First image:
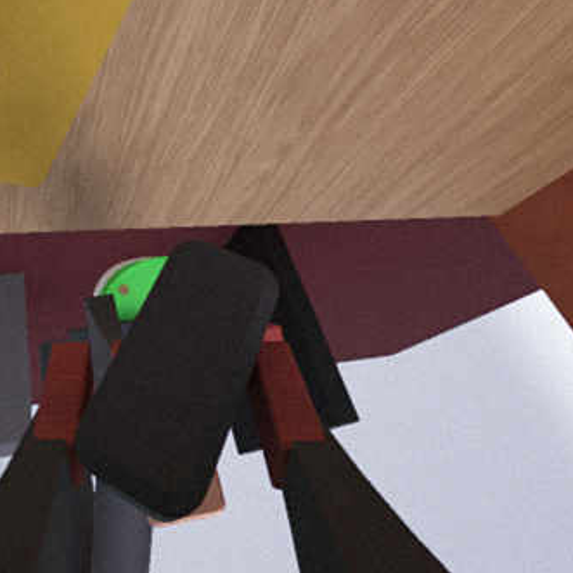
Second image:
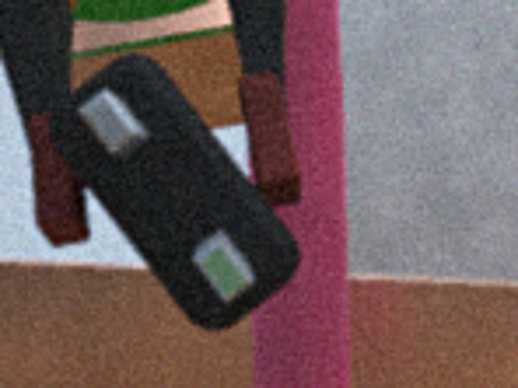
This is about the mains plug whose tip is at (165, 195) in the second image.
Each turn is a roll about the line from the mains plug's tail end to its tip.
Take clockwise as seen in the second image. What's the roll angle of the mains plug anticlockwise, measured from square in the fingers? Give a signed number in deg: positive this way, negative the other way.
27
